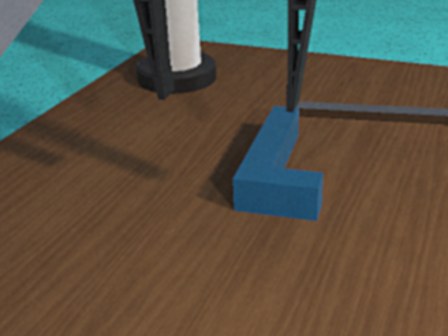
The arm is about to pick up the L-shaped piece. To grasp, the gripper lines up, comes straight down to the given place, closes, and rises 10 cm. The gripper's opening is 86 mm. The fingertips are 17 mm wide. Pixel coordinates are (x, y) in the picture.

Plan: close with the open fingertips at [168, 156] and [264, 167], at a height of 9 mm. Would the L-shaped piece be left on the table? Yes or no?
Yes
